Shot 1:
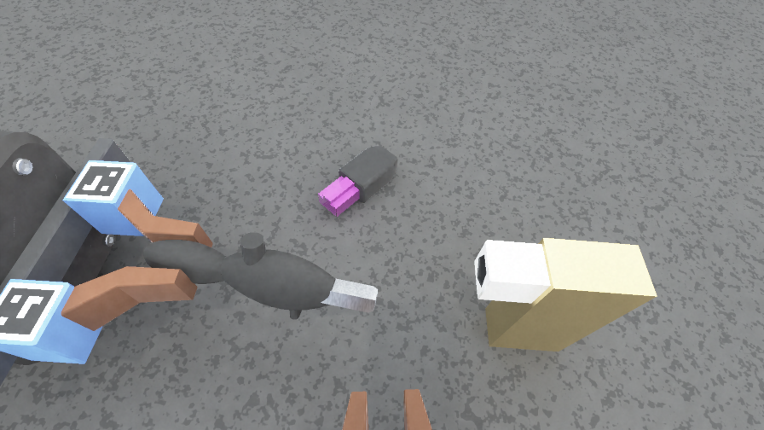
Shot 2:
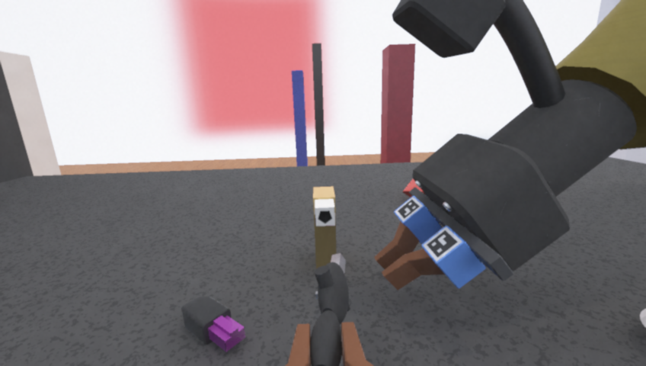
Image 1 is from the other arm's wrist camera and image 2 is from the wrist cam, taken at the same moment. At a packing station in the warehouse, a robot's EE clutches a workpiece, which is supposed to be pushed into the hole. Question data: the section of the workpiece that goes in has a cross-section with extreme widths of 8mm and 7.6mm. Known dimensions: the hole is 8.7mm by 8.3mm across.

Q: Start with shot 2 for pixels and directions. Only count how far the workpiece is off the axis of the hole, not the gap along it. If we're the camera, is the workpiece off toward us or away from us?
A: away from us

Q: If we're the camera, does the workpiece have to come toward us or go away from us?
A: toward us

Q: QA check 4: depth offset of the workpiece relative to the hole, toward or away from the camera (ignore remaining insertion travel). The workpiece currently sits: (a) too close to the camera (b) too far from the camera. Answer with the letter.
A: b

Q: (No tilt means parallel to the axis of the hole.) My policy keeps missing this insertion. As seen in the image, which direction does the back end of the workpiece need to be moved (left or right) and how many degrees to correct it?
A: Right, 8 degrees

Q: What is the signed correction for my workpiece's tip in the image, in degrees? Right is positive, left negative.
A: -8°

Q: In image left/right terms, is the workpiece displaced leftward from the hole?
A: No

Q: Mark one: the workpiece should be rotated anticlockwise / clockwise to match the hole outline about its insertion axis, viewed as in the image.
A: clockwise

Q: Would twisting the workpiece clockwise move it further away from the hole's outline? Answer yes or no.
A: No
